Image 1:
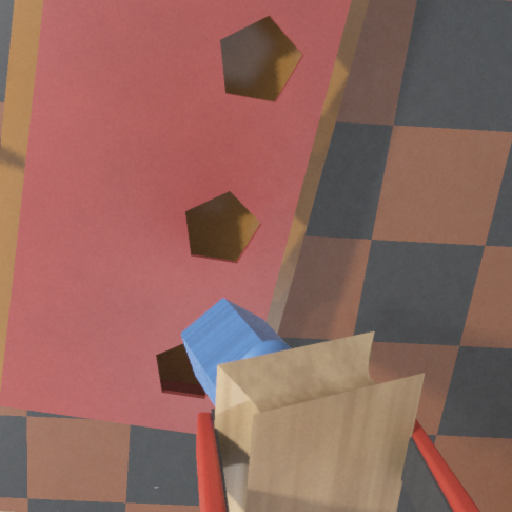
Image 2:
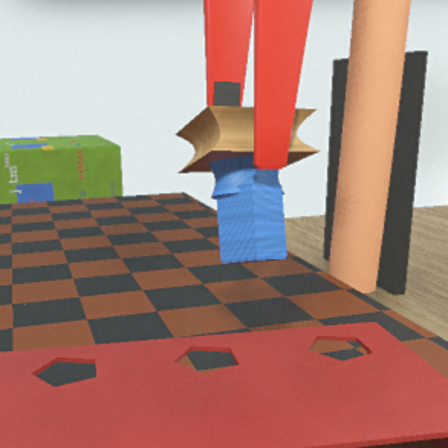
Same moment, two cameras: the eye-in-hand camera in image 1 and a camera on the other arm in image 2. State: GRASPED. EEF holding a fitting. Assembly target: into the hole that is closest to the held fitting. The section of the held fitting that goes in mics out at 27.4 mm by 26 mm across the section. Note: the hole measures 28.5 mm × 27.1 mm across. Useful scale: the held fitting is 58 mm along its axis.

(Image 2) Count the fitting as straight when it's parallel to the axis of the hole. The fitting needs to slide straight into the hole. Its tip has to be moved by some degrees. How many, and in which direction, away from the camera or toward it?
18 degrees, away from the camera.
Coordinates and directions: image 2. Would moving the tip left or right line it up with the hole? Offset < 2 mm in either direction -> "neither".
left
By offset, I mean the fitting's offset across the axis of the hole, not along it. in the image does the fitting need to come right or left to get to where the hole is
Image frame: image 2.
left
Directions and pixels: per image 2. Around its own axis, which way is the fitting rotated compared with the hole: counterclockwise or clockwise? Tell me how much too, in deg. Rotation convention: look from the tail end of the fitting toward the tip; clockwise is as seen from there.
10 deg counterclockwise
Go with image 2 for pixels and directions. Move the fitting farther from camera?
No
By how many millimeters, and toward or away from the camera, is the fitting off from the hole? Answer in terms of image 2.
3.5 mm away from the camera.
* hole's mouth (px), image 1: (221, 229)
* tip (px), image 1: (220, 336)
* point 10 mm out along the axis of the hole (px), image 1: (224, 239)
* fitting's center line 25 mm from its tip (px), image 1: (258, 386)
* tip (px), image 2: (252, 261)
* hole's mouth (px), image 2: (207, 358)
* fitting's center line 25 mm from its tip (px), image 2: (248, 201)
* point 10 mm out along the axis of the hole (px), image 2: (207, 337)
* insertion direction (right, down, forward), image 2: [0.02, 0.95, 0.30]
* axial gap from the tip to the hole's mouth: 0.0429 m
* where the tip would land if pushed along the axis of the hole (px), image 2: (251, 355)
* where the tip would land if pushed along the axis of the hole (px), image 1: (207, 277)
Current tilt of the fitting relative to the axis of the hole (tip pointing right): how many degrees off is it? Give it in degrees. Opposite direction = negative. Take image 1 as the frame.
-17
